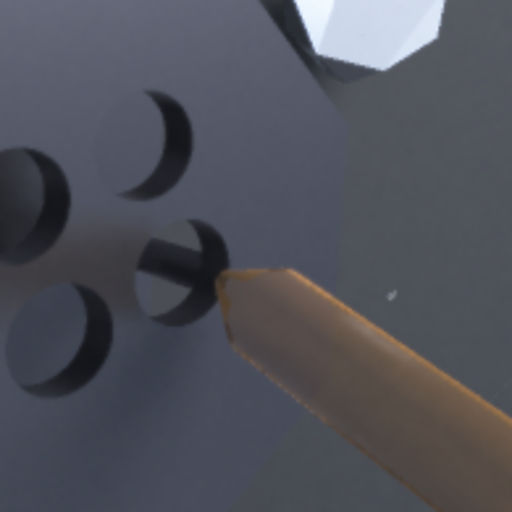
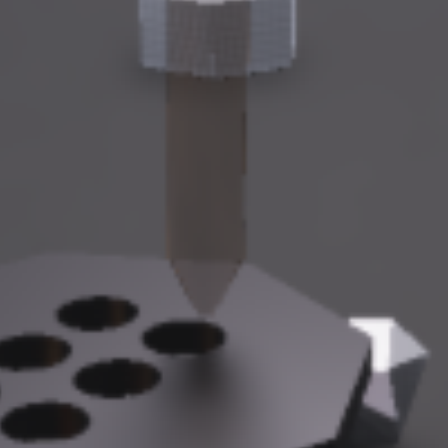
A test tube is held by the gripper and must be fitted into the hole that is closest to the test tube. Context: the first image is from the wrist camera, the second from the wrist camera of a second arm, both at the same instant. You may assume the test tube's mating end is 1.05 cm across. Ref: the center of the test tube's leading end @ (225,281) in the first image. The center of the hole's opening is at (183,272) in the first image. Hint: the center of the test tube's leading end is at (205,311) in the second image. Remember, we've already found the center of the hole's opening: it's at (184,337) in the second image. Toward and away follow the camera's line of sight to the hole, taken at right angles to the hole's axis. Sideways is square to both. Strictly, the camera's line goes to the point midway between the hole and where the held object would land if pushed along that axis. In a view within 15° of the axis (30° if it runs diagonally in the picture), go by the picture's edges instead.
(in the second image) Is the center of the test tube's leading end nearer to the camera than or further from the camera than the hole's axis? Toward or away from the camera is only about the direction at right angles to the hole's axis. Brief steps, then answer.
The second image: leading end at (205,311), hole at (184,337)
The first image: leading end at (225,281), hole at (183,272)
Let g be the gap along the axis, d the offset away from the second image's camera, and s the offset to the right in the second image
s ≈ 3.1 mm
In the second image it looks 3.6 mm out along the axis: 0.91 g + 0.42 d = 3.6
In the first image it looks -0.5 mm across the axis (down is positive): -0.98 d + 0.2 s = -0.5
Solving: g = 3.4 mm, d = 1.1 mm
Answer: Further
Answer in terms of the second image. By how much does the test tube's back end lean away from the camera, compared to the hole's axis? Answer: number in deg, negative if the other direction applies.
-11
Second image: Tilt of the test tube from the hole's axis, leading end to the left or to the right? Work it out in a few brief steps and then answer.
Leading end at (205,311)
30 mm back along its center line: (207,129)
If it were straight, that would be at (199,111)
The difference has a component of 6.8 px to the right
At about 7.39 px/mm, that's 6.8 / 7.39 = 0.9 mm
Its back end leans asin(0.9 / 30) = 2° that way, so its leading end points to the left
Answer: Left
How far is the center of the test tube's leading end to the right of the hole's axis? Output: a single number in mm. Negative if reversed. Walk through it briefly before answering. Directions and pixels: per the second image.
Leading end at (205,311), hole at (184,337)
Gap along the axis ≈ 3.4 mm
Pushed straight in, it lands at (206,333)
Its miss has a component of 22.1 px to the right
Scale that way ≈ 7.03 px/mm
Offset = 22.1 / 7.03 = 3.1 mm
Answer: 3.1
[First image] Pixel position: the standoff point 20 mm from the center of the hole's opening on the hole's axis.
(293,308)
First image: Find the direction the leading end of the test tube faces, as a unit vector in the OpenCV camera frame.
[-0.66, -0.27, 0.70]
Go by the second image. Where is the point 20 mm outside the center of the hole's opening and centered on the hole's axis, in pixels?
(179,206)
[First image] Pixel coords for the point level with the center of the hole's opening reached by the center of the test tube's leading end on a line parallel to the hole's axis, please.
(208,275)
